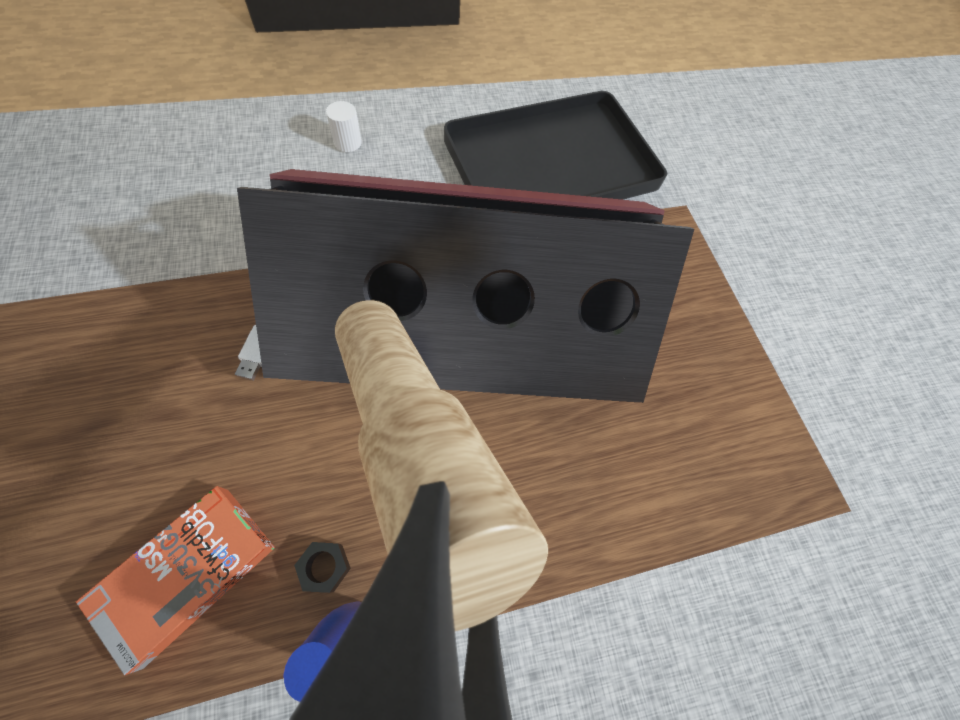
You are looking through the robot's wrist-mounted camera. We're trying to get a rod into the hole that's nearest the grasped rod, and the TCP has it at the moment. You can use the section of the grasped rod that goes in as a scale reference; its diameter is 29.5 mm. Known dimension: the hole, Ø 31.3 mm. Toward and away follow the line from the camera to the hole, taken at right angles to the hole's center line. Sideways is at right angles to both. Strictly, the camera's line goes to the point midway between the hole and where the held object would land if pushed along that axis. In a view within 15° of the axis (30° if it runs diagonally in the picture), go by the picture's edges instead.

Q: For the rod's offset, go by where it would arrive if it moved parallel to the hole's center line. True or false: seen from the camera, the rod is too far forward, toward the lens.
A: False
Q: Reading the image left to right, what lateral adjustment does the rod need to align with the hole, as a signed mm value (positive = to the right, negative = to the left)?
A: +4.0 mm
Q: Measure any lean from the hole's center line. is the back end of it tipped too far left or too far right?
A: right
